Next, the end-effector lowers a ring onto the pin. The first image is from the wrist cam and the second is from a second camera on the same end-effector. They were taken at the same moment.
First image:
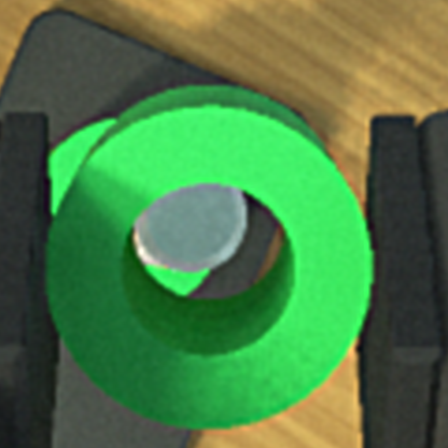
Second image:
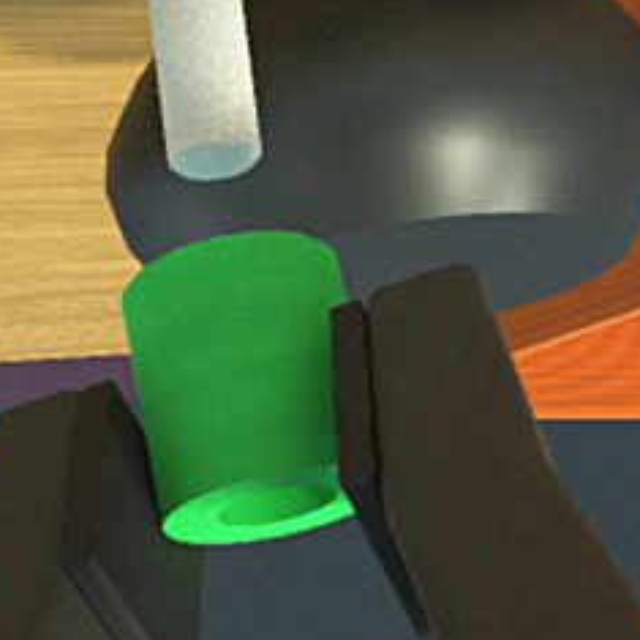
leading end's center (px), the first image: x=208, y=225
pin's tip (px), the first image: x=191, y=215
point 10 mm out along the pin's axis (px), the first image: x=212, y=215
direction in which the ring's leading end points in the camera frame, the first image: [-0.01, -0.11, 0.99]
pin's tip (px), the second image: x=216, y=167
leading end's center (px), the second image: x=229, y=281
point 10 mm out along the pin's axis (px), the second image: x=233, y=300
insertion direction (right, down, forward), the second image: [-0.13, -0.97, 0.19]
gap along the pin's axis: 8.6 mm
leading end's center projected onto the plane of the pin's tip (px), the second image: x=214, y=165
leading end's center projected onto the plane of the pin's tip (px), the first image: x=191, y=224
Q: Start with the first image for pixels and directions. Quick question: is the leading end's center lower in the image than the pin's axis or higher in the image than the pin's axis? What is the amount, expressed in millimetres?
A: 0.5 mm lower
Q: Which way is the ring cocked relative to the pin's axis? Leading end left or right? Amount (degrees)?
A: 6.9° right
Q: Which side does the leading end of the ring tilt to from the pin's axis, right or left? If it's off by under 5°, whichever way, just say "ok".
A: right
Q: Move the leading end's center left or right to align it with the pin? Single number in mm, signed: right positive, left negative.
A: 0.0
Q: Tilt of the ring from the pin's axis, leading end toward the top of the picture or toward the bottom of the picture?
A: up
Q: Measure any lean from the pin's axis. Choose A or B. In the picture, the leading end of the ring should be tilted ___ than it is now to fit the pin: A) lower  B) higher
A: A
